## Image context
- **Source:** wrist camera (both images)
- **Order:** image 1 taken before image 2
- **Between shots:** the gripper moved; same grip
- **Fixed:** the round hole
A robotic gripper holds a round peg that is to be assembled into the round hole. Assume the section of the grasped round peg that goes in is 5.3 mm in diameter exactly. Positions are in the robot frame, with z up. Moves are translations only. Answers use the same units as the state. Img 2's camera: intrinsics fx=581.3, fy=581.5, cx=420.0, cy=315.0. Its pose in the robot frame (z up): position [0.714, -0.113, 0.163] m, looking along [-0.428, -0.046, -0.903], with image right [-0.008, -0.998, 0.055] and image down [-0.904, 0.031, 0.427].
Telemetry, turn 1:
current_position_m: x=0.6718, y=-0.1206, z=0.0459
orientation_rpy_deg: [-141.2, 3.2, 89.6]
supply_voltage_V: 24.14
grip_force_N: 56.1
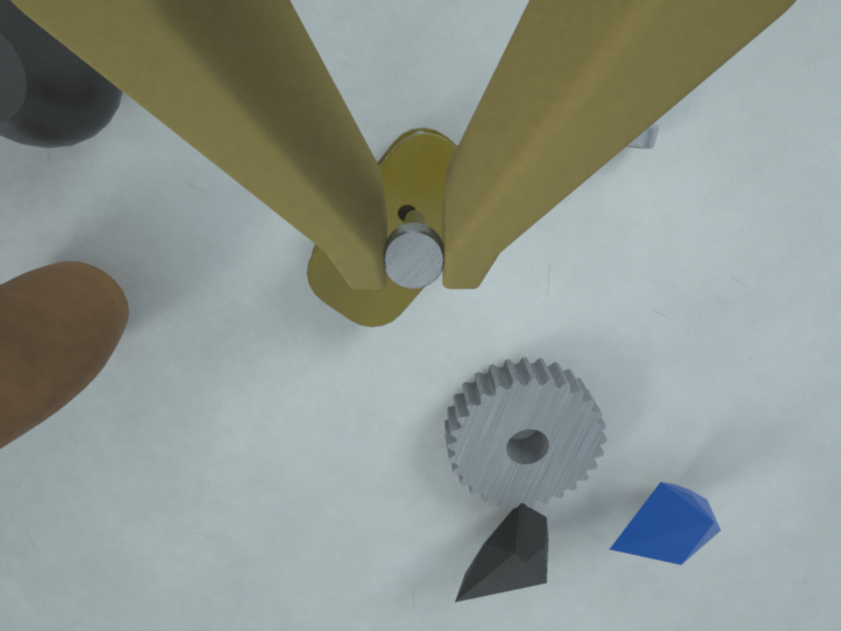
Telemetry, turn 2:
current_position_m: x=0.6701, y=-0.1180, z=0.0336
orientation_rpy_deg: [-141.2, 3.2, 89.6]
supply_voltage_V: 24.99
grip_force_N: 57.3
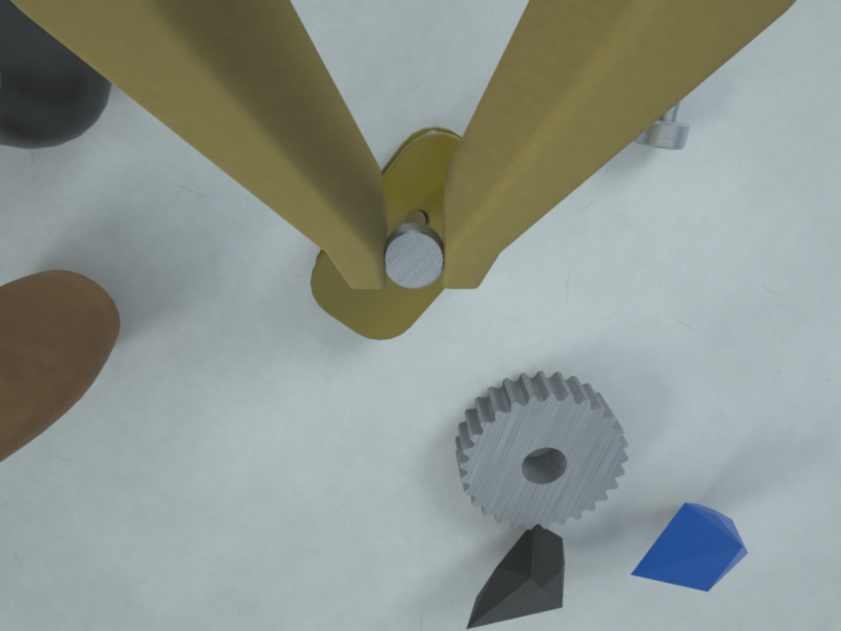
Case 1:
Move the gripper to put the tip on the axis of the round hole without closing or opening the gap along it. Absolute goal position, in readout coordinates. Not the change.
x=0.6690, y=-0.1190, z=0.0336
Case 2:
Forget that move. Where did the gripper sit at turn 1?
x=0.6718, y=-0.1206, z=0.0459
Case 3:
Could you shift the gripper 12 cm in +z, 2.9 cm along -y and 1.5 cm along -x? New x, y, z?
x=0.6551, y=-0.1470, z=0.1536
